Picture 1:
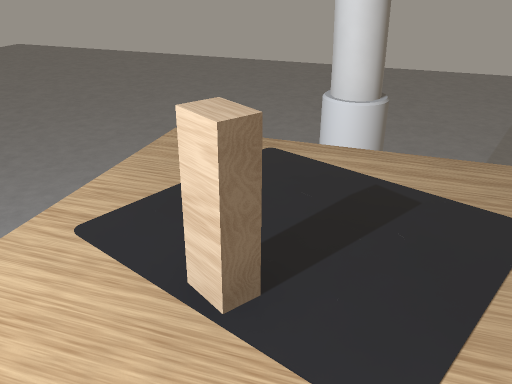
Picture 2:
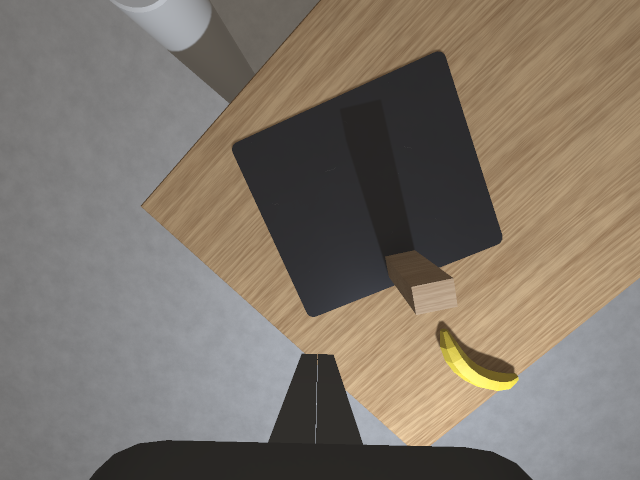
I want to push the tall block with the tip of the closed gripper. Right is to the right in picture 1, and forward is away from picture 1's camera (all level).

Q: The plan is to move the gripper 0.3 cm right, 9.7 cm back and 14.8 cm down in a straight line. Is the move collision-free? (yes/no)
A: no
